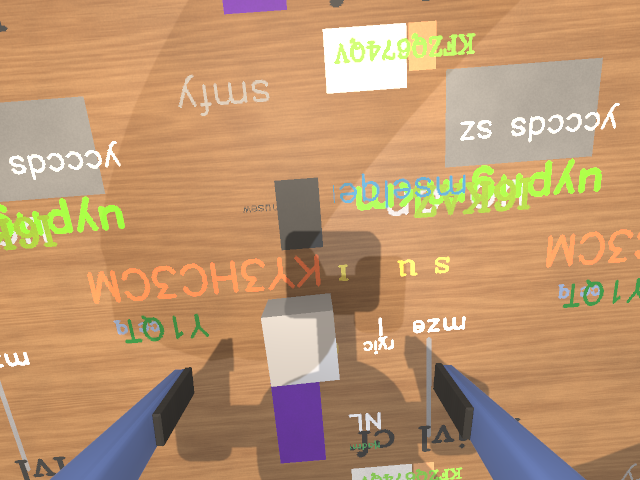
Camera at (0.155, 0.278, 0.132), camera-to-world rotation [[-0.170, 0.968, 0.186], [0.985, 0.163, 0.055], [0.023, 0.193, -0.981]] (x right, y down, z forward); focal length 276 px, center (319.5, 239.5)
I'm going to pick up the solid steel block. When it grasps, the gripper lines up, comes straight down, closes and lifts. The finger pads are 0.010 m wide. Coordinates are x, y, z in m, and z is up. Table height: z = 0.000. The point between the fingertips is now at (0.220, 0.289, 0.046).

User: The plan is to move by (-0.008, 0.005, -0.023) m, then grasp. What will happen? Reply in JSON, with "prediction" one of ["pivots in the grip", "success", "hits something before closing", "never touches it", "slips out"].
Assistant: {"prediction": "never touches it"}

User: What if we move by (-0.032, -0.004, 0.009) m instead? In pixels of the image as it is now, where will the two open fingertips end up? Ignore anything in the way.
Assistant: (174, 304) and (459, 301)

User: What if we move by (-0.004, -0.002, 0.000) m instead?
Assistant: (190, 369) and (432, 365)

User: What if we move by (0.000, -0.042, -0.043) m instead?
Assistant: (145, 307) and (315, 305)
